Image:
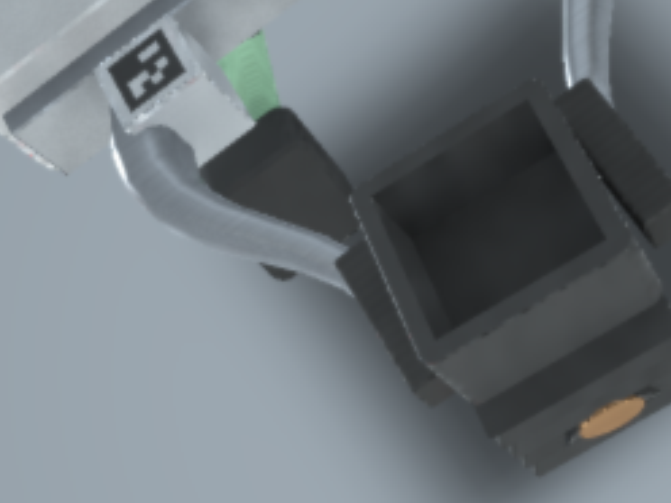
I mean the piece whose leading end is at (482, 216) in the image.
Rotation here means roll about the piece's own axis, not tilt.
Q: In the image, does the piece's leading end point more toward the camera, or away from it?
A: Toward
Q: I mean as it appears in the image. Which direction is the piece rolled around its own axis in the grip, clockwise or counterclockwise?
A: Clockwise
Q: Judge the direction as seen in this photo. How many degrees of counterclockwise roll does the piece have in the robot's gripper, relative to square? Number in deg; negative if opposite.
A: -7
